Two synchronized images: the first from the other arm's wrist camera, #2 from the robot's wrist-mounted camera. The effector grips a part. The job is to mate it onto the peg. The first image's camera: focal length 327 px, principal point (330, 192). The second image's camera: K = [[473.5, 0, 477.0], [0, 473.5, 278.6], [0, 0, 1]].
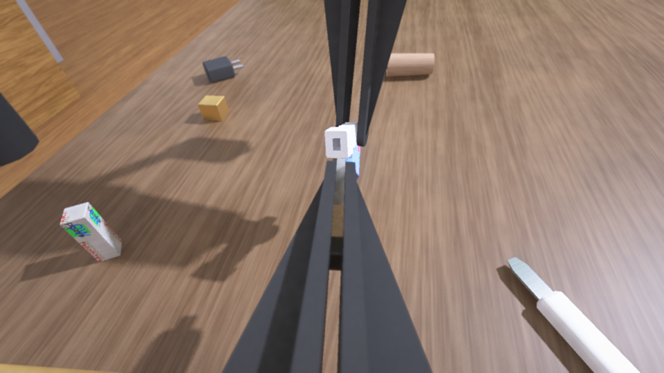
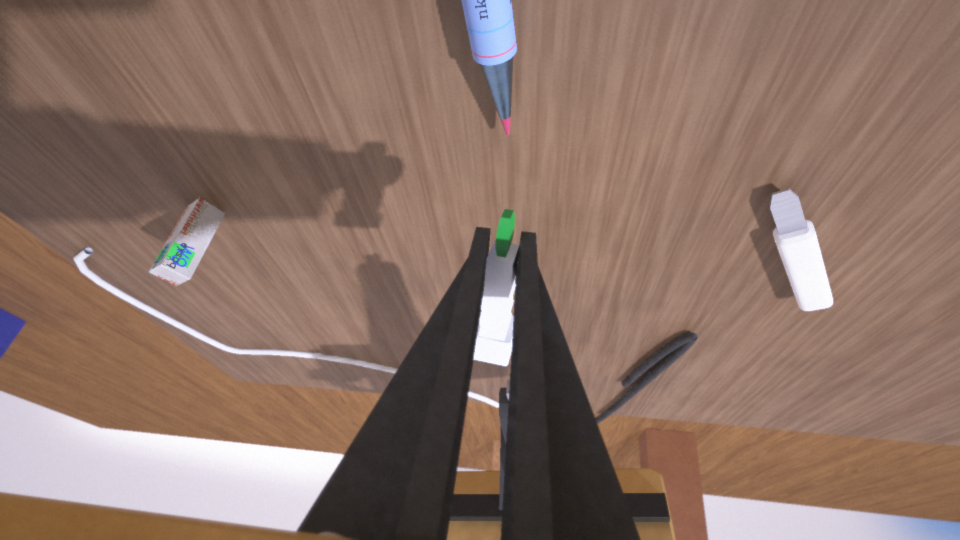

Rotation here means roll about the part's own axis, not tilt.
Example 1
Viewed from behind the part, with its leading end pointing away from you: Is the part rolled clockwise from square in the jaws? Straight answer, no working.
yes
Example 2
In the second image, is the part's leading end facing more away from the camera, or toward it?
away
